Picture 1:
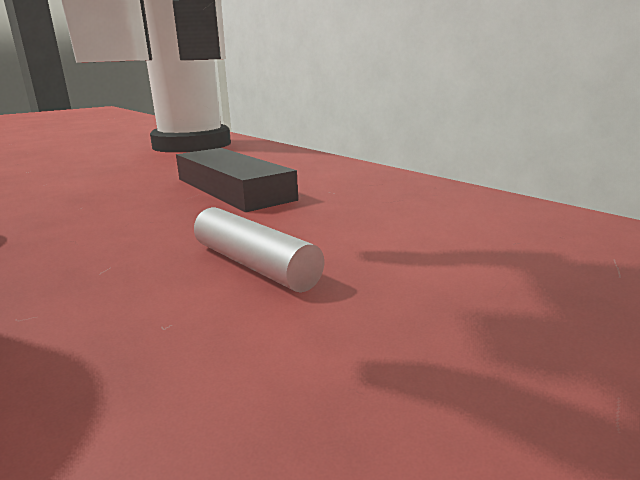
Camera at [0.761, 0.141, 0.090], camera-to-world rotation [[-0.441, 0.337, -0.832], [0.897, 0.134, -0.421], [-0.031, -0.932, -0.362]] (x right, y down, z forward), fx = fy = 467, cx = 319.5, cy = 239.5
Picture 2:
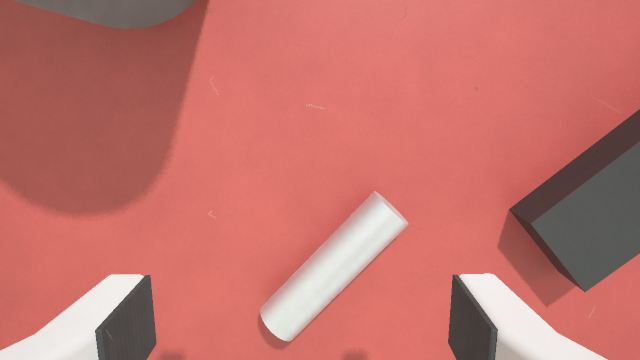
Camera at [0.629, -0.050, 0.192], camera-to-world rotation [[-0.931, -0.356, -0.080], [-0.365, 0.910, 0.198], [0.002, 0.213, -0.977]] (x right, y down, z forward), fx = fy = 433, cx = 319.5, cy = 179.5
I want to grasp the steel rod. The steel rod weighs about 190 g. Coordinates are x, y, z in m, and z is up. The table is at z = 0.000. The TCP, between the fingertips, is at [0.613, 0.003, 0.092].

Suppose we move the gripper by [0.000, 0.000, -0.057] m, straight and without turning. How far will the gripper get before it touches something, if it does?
All the way
